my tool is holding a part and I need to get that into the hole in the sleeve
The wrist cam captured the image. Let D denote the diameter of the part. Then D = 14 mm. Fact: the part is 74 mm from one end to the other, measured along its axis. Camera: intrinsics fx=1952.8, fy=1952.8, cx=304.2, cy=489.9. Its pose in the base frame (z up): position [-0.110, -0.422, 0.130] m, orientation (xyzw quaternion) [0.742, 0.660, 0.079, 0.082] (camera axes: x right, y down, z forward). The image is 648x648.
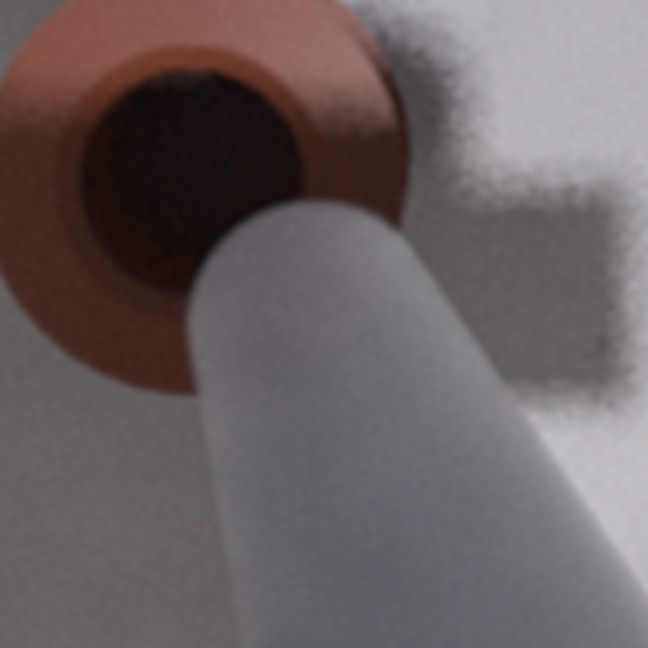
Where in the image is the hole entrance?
x=191, y=185
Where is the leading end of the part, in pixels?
x=312, y=324
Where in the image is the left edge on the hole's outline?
x=76, y=185
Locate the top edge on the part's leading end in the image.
x=314, y=202
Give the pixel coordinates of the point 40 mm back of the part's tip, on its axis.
x=426, y=604
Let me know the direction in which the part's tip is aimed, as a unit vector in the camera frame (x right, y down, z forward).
[-0.10, -0.34, 0.93]
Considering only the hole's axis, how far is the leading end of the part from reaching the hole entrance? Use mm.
Hard to tell when looking along the axis: roughly 9 to 22 mm. A look from the side would settle it.
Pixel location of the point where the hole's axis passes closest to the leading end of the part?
x=180, y=203
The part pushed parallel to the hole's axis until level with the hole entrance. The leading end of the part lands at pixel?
x=310, y=295
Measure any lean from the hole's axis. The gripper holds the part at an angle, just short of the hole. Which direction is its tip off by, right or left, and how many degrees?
Left, 5.4 degrees
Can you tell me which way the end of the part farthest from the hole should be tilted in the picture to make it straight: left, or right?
Left
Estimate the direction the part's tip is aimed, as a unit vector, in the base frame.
[-0.13, -0.08, -0.99]
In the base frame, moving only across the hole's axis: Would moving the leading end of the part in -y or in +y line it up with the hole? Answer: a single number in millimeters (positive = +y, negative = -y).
-6.5
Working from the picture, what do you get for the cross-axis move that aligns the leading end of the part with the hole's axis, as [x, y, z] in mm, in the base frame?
[-7.7, -6.5, 0.0]
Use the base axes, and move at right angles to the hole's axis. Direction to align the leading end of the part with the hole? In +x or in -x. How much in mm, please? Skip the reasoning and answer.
-x, 7.7 mm
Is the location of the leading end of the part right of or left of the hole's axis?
Right
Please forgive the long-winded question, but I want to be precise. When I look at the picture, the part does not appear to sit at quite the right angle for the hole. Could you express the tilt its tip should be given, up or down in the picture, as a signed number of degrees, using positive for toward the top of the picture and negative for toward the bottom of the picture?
-6.9°
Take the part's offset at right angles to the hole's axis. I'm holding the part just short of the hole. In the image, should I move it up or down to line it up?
up
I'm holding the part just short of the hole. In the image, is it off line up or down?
down
